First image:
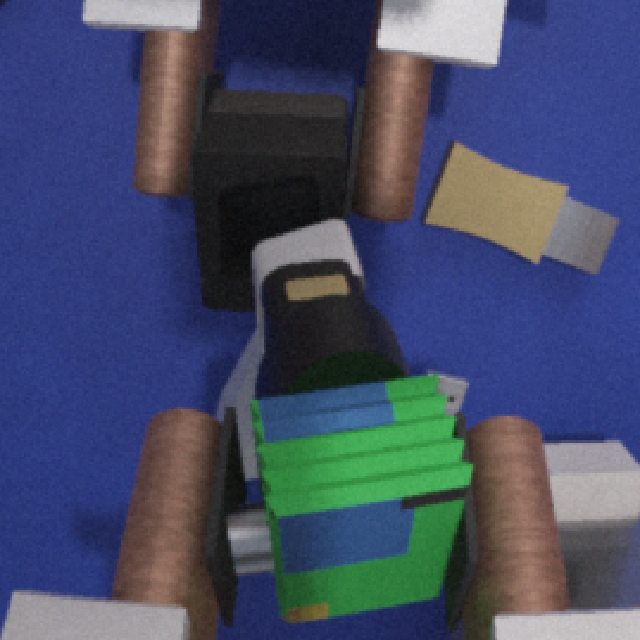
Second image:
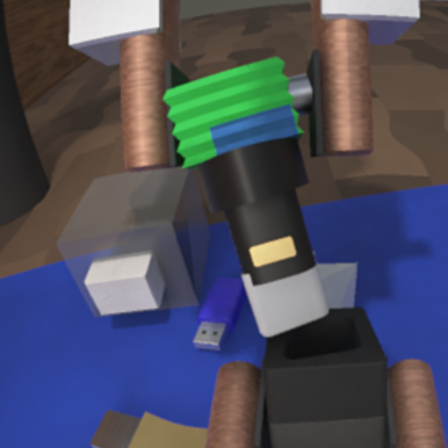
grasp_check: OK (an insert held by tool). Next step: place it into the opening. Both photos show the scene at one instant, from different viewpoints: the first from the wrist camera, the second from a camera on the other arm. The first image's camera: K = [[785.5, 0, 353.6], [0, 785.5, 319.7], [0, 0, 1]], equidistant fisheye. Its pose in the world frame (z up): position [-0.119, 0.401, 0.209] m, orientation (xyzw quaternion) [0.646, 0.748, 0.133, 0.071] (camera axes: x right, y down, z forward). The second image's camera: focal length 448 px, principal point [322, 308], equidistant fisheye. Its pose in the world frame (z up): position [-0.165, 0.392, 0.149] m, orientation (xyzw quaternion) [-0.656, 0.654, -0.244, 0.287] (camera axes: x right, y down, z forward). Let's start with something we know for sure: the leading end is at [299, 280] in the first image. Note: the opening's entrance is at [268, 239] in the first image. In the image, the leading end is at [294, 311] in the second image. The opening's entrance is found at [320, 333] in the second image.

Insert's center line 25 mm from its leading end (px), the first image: [323, 377]
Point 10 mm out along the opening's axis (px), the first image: [262, 273]
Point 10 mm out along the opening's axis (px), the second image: [319, 295]
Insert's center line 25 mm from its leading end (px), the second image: [268, 221]
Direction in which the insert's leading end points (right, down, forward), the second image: [0.26, 0.91, 0.31]
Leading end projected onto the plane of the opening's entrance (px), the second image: [295, 325]
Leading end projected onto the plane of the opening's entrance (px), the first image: [301, 266]
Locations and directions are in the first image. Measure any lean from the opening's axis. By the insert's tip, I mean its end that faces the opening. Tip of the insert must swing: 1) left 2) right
2
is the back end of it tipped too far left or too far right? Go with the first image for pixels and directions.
right
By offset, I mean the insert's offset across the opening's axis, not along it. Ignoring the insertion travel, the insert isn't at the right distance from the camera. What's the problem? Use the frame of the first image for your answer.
It's too far from the camera.
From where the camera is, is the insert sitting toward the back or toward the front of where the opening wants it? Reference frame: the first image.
back
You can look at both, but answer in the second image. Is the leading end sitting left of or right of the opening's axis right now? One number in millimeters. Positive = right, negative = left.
-6.5
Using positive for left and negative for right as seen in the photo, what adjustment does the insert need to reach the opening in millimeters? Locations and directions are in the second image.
-6.5 mm
